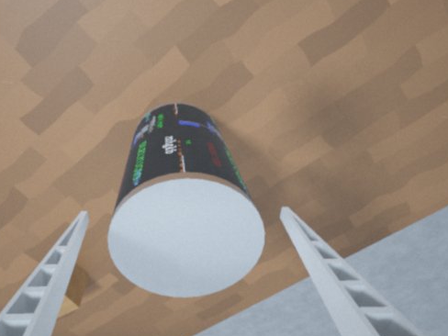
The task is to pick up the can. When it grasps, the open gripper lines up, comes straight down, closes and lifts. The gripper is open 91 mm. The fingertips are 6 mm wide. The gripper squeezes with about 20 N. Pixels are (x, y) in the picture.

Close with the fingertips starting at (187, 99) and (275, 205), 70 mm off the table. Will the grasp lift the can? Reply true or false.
false
